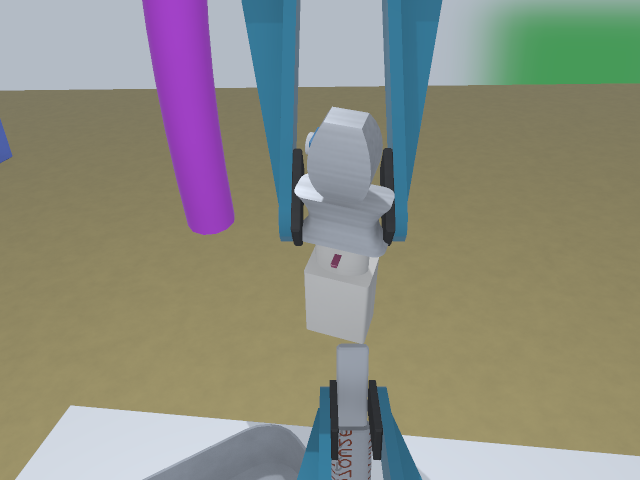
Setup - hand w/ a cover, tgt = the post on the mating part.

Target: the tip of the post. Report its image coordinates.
x=352, y=345
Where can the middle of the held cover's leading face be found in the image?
x=340, y=321
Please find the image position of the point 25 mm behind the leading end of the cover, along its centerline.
x=341, y=263
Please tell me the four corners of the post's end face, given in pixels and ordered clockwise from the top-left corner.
x=338, y=343, x=366, y=343, x=366, y=347, x=339, y=347
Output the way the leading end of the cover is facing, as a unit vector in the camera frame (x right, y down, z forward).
[0.01, 0.70, 0.71]
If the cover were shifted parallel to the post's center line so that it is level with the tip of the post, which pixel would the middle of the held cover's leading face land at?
x=339, y=350
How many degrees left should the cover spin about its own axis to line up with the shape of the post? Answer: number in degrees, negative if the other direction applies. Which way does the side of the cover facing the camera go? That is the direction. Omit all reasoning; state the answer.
-18
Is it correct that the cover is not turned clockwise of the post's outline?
No
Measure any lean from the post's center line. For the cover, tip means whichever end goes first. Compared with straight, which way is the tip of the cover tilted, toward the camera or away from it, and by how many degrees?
Away from the camera, 31°
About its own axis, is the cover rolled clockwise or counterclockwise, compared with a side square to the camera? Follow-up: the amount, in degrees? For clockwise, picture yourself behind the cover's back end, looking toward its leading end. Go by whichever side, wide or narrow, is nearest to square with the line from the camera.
15° clockwise
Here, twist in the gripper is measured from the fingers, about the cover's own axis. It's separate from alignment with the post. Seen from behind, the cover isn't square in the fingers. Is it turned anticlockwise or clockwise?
clockwise
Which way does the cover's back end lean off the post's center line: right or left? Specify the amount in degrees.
1° right
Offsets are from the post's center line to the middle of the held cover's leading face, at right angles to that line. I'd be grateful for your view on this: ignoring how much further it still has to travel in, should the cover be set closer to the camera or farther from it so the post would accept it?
farther
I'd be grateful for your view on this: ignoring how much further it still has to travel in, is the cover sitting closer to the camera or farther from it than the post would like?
closer
